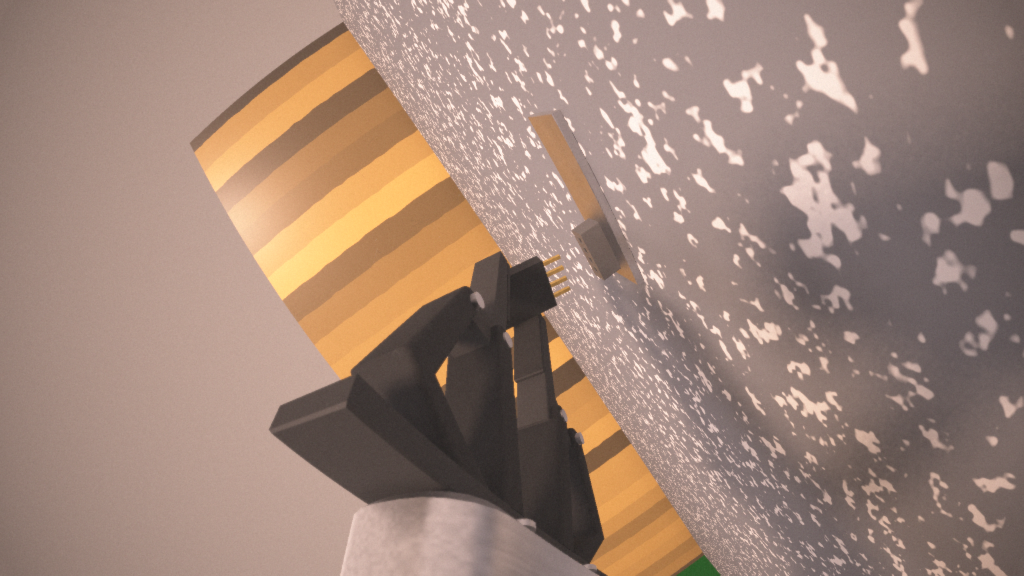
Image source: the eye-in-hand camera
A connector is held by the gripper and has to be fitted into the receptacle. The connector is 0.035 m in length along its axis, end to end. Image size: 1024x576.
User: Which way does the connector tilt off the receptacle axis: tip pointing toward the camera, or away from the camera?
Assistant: away
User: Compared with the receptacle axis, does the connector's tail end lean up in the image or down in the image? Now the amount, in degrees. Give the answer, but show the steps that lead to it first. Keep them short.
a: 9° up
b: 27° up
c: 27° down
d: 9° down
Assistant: Tip at (564, 272)
20 mm back along its center line: (520, 293)
If it were straight, that would be at (524, 301)
The difference has a component of 8.3 px up in the image
At about 2.52 px/mm, that's 8.3 / 2.52 = 3.3 mm
Its tail end leans asin(3.3 / 20) = 9° that way, so its tip points down in the image
Answer: a
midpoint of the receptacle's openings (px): (588, 255)
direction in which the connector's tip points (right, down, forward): [0.90, -0.42, 0.13]
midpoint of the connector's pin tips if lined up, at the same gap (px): (564, 272)
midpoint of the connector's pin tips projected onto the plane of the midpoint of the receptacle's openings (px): (588, 255)
